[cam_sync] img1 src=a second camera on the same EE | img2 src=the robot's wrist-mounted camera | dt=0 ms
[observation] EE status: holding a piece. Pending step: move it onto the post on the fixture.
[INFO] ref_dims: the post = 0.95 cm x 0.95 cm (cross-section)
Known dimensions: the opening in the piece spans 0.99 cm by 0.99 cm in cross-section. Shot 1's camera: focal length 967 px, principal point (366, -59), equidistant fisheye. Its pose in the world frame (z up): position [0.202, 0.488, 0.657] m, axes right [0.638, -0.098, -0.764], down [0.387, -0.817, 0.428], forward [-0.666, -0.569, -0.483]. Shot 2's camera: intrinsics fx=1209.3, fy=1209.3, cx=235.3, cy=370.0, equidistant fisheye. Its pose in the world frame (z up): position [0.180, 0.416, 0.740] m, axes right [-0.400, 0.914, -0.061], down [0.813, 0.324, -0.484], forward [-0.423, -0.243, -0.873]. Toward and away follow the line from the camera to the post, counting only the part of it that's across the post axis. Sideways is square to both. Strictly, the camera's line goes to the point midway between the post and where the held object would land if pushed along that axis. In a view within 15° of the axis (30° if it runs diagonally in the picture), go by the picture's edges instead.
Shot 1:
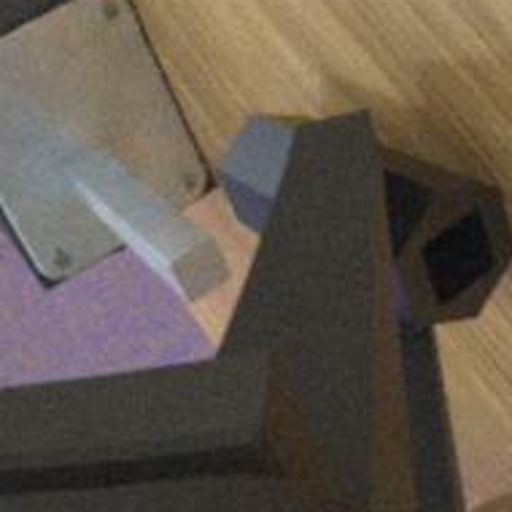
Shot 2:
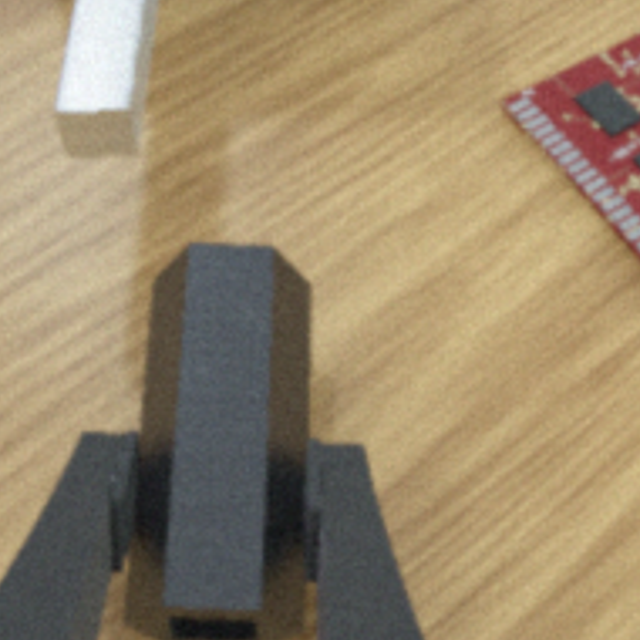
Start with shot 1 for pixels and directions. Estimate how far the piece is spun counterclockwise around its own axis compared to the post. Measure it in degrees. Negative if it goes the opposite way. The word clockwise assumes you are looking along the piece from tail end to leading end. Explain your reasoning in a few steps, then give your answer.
Across its leading end, its midline runs from (225, 193) to (314, 141)
Matched to the post, that would run from (226, 196) to (313, 139)
So it's rolled about 3° clockwise
Answer: -3
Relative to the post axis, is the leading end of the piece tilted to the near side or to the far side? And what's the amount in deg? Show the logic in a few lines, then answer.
If it were straight, the piece would be seen about 34° from end-on
It's seen about 34° from end-on
Its tail end leans 34 - 34 = 0°
Answer: 0 degrees
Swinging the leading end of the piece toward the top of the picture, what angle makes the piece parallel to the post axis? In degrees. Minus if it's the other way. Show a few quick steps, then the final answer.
Leading end at (271, 167)
30 mm back along its center line: (382, 221)
If it were straight, that would be at (378, 226)
The difference has a component of 5.9 px toward the top of the picture
At about 7.29 px/mm, that's 5.9 / 7.29 = 0.8 mm
Its tail end leans asin(0.8 / 30) = 2° that way, so its leading end points toward the bottom of the picture
Answer: 2
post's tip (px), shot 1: (201, 270)
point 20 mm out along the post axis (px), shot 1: (256, 316)
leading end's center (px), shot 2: (232, 280)
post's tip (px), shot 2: (96, 133)
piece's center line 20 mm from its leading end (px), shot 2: (224, 421)
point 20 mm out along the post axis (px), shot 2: (76, 266)
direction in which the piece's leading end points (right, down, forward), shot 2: [0.05, -0.89, 0.46]
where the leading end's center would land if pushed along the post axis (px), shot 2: (237, 207)
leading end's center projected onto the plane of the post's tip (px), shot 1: (238, 148)
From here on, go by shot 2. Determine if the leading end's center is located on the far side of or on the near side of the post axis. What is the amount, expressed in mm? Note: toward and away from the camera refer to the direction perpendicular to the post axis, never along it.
12.4 mm to the far side
